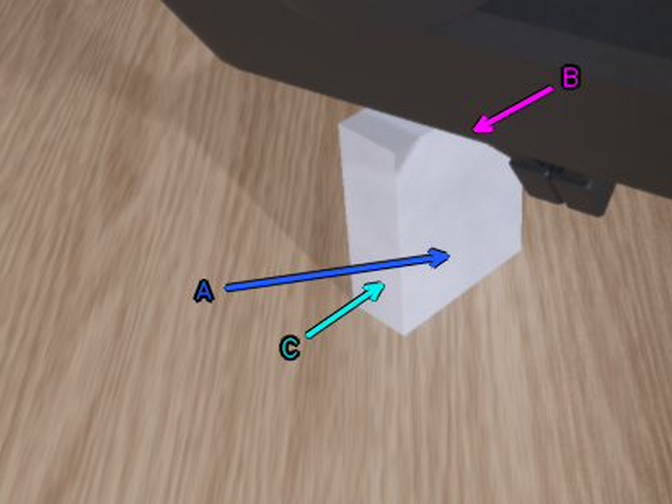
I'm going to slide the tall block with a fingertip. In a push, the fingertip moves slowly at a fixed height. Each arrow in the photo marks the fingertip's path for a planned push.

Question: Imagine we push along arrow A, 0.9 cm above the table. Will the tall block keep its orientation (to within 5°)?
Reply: No
